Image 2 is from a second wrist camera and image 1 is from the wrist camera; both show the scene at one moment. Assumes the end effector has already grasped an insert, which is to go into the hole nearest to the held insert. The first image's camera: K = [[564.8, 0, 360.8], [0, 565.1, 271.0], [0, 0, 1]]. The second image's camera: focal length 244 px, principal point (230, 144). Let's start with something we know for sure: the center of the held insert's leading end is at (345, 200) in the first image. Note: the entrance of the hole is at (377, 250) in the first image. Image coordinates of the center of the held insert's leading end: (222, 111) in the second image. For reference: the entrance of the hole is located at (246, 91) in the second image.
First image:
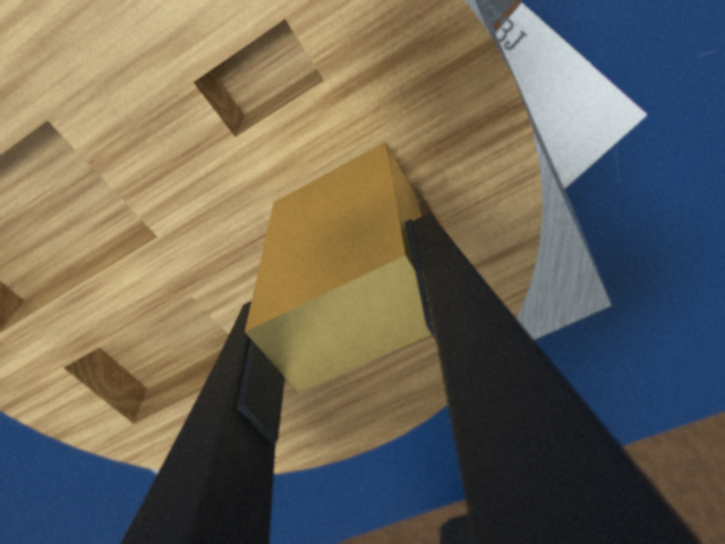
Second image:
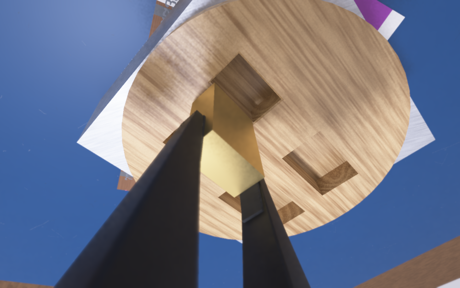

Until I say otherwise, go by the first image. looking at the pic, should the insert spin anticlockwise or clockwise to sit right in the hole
anticlockwise
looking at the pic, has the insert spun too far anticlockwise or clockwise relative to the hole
clockwise
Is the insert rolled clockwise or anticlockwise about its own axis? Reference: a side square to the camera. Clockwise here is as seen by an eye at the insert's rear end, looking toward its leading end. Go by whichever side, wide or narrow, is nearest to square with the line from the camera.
anticlockwise
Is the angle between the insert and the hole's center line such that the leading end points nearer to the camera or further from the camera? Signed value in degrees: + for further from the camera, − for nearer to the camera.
0
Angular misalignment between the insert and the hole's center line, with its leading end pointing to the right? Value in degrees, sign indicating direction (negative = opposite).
0
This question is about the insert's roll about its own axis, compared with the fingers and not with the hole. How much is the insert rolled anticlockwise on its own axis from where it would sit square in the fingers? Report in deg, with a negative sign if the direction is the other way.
0
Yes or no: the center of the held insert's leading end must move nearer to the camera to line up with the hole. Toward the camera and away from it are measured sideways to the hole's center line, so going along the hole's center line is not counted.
no
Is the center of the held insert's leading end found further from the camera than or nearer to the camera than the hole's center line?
nearer
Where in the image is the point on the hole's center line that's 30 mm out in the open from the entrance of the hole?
(383, 313)
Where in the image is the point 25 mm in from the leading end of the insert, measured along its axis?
(346, 248)
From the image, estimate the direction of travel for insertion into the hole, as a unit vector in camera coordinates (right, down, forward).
[-0.03, -0.55, 0.83]
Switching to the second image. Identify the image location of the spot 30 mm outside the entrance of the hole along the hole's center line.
(252, 113)
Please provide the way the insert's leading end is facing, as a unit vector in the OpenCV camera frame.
[-0.04, -0.56, 0.83]
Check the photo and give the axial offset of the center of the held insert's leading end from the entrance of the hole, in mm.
2
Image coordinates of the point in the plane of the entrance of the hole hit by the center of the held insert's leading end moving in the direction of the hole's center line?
(222, 110)
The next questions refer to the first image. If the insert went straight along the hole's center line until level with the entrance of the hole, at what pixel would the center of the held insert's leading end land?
(345, 197)
